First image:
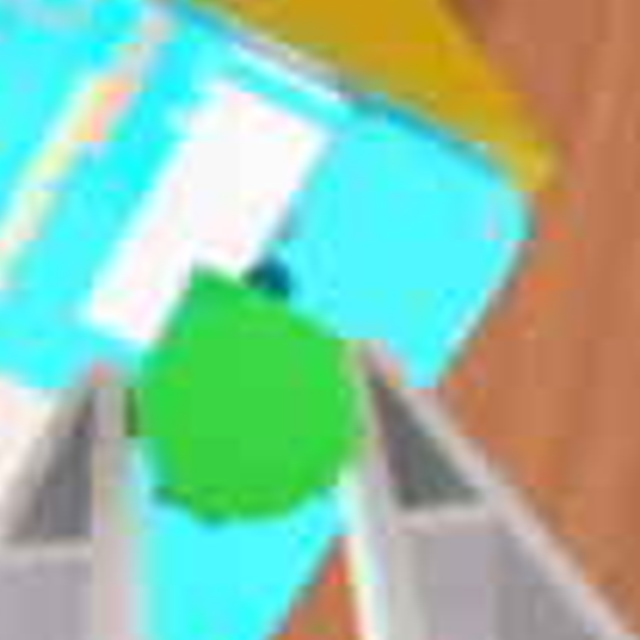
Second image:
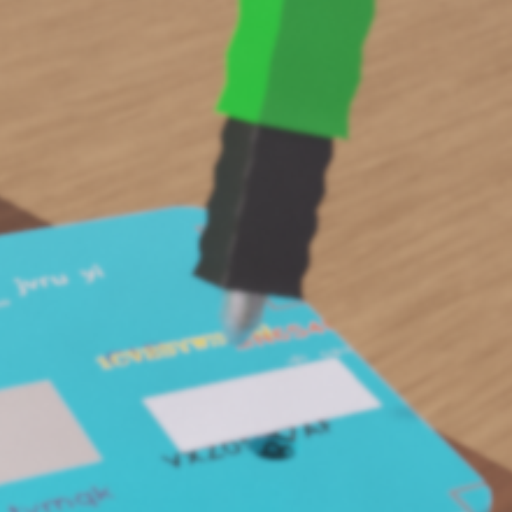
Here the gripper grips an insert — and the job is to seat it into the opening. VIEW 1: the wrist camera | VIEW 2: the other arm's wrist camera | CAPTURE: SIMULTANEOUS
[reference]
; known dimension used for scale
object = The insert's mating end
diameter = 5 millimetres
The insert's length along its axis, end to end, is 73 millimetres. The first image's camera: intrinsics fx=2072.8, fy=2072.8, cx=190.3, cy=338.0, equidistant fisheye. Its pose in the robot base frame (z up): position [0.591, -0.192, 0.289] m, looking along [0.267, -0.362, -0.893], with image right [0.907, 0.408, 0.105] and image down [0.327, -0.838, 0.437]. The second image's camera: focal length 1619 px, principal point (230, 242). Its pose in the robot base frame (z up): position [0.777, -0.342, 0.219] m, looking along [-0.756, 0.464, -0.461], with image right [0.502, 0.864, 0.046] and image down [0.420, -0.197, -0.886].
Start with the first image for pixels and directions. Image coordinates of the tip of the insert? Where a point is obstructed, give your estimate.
(210, 337)

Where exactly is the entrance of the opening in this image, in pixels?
(266, 288)

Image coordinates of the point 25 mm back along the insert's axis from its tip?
(219, 356)

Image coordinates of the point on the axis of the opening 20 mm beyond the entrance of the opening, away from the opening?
(298, 384)

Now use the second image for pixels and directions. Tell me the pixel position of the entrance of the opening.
(274, 445)

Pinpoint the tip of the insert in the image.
(234, 344)

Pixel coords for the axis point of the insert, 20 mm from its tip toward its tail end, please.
(270, 173)

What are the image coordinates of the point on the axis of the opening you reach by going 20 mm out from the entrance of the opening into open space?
(285, 294)

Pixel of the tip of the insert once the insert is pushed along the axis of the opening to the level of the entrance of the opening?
(230, 423)

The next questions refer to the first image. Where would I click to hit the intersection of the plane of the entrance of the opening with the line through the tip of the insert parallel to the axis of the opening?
(197, 287)

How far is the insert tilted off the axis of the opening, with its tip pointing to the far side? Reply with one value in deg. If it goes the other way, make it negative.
23.2

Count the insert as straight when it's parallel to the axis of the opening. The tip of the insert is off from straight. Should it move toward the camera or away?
toward

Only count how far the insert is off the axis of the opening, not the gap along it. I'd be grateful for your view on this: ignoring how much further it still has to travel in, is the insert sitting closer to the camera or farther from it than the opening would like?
closer

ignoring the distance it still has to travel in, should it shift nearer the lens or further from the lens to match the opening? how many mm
further from the lens, 2.2 mm

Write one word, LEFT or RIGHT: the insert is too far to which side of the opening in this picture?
LEFT

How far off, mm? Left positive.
6.2 mm

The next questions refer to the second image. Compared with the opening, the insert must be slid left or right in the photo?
Right

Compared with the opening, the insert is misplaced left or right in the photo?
Left

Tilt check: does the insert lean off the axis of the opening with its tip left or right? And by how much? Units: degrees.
Left, 8.2 deg

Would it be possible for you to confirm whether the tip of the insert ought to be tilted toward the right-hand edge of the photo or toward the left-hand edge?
It ought to be tilted toward the right-hand edge.
